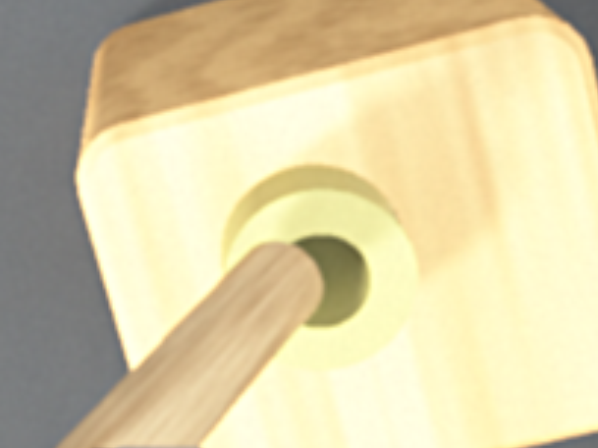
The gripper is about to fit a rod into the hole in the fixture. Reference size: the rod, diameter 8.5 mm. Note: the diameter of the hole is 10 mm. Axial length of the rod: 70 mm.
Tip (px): [280, 281]
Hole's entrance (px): [320, 281]
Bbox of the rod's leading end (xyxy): [239, 240, 322, 321]
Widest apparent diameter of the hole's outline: 102 px
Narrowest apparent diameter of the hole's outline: 95 px
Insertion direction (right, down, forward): [0.09, -0.27, 0.96]
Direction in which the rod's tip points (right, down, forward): [0.49, -0.36, 0.79]
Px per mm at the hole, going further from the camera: 9.6
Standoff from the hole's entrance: 5.3 mm
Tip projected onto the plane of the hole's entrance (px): [276, 264]

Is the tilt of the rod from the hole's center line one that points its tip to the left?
No

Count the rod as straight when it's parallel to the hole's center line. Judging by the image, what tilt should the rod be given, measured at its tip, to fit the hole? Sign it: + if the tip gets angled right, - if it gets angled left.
-26°

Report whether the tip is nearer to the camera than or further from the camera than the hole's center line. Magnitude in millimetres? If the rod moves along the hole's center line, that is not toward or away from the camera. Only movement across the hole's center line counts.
2.9 mm nearer

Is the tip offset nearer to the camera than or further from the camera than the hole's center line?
Nearer

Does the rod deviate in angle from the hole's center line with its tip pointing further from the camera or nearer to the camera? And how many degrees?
1 degree nearer
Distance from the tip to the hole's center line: 4.7 mm
